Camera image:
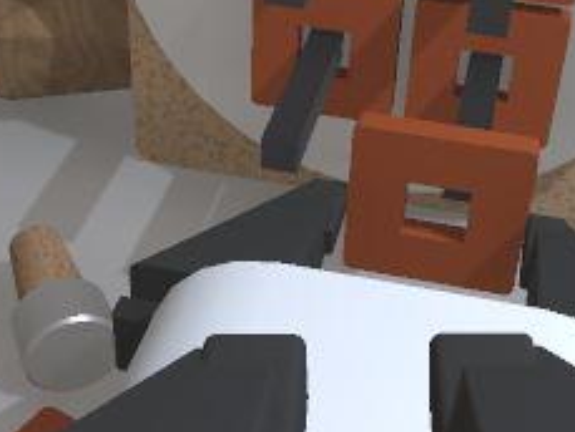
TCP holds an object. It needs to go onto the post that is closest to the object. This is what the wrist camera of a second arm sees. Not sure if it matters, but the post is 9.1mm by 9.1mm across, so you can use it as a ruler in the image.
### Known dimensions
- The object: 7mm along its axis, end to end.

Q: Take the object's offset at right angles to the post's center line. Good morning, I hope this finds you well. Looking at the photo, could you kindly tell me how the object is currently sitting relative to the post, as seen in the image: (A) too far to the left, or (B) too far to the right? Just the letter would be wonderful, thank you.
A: A
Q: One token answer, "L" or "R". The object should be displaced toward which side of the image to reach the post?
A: R
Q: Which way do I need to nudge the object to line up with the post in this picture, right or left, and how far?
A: Right, 5 mm
